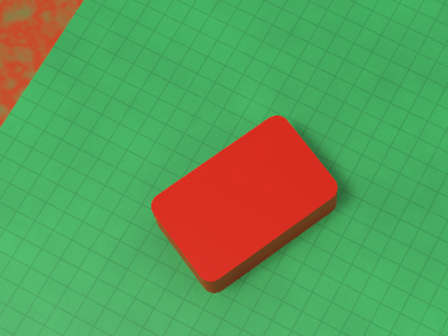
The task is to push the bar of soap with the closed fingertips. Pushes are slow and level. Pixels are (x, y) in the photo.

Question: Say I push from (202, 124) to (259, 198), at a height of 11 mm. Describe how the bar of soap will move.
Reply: It slides, and turns clockwise by about 35° (seen from above).
